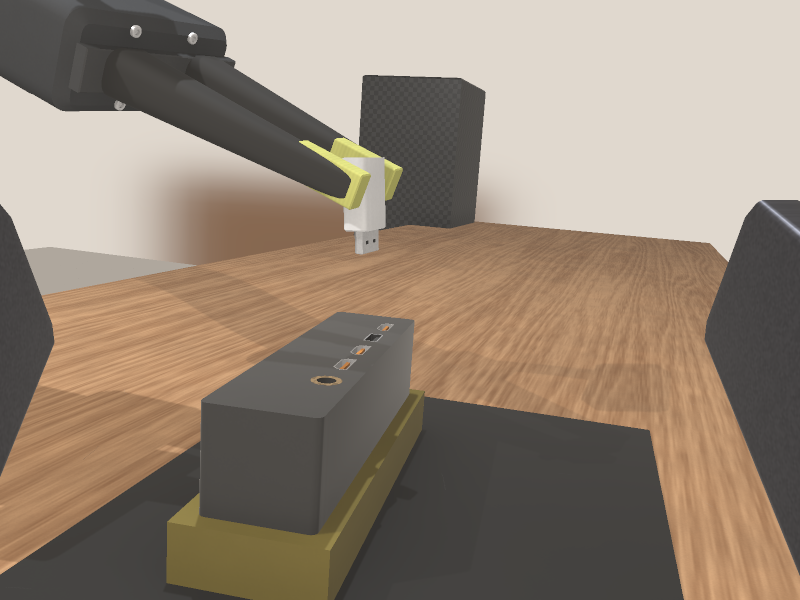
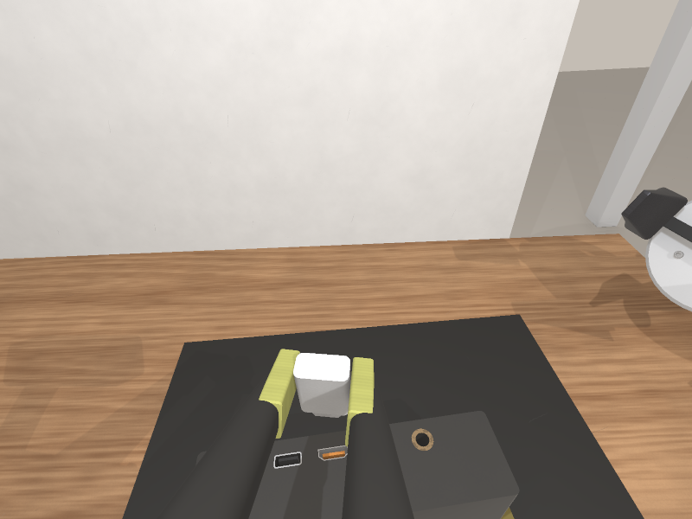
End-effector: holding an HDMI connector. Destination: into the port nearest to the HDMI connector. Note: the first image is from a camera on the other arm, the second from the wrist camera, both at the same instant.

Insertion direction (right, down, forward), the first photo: [-0.07, 0.98, 0.19]
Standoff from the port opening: 40.2 mm
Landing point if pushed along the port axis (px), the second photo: [333, 453]
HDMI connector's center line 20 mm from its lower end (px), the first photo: [364, 201]
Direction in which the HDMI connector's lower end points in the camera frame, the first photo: [0.02, 0.98, 0.19]
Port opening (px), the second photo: [333, 453]
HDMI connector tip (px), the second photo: [327, 411]
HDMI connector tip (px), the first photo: [365, 252]

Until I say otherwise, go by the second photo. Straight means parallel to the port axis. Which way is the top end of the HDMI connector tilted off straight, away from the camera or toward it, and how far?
Toward the camera, 5 degrees
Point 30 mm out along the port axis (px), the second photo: [329, 423]

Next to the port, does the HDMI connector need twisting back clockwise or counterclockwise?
counterclockwise

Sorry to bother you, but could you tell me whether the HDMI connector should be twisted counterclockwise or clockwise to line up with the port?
Counterclockwise
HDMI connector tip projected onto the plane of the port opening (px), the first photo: [360, 349]

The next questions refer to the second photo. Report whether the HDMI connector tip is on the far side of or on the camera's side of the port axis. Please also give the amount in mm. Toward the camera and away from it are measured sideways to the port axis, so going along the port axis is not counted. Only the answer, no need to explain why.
0.0 mm
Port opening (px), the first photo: [360, 349]

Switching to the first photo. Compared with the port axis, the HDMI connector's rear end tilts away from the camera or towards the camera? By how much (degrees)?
0 deg

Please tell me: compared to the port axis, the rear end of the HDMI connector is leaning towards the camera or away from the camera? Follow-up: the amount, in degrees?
0 deg
